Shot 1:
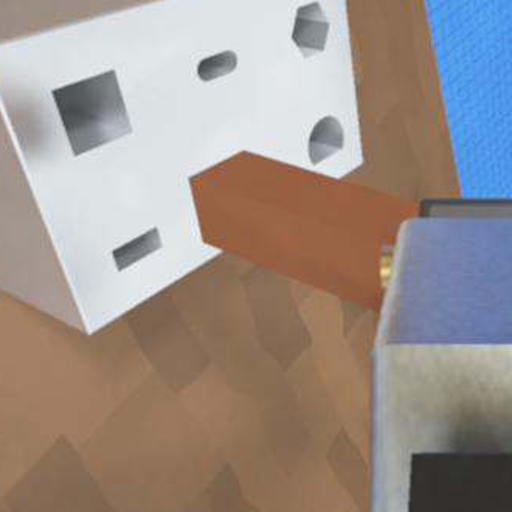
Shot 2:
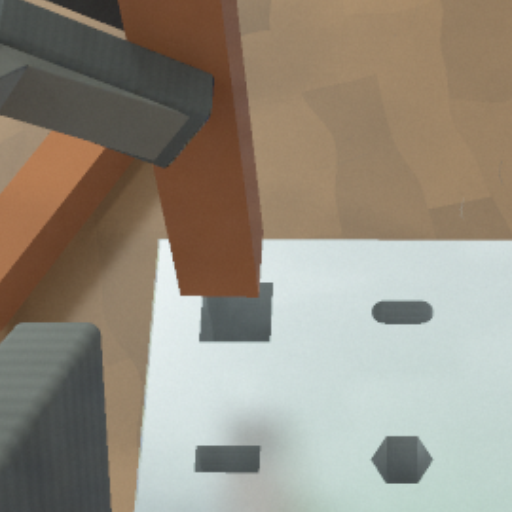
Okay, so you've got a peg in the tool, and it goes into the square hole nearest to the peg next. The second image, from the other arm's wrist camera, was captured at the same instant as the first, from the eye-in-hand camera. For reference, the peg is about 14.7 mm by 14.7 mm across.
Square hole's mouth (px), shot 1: (94, 112)
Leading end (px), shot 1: (223, 195)
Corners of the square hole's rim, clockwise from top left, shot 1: (51, 90), (114, 68), (133, 132), (74, 157)
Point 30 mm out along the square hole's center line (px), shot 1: (187, 139)
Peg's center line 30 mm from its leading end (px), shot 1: (338, 236)
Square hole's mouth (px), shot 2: (236, 311)
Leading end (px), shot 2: (222, 263)
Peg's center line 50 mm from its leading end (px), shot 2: (195, 95)
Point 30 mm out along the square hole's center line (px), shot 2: (222, 228)
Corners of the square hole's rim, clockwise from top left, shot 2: (203, 282), (273, 282), (270, 342), (198, 341)
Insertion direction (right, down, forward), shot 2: [0.00, 0.47, 0.88]
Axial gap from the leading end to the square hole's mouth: 35.4 mm
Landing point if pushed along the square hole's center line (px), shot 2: (238, 359)
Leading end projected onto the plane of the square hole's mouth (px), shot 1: (114, 160)
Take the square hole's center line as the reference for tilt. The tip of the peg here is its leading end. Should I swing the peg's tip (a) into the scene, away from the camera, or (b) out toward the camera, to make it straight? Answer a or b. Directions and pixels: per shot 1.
a
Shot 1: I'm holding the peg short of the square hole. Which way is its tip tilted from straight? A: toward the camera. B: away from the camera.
A
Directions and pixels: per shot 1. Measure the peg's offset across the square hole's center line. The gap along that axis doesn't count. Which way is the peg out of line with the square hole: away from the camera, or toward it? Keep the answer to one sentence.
It is out of line away from the camera.
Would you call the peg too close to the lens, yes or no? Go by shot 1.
No
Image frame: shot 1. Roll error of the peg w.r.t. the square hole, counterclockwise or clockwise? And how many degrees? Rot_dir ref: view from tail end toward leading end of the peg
Clockwise, 1°
